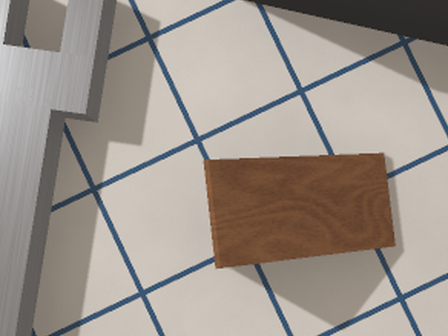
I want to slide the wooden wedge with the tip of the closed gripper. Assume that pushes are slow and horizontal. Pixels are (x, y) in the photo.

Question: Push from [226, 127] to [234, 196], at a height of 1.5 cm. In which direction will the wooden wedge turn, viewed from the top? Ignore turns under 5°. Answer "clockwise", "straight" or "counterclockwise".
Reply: counterclockwise

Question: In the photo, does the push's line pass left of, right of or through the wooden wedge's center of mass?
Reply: Left of it

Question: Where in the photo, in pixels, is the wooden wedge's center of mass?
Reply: [280, 210]

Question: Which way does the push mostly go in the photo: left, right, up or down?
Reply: down
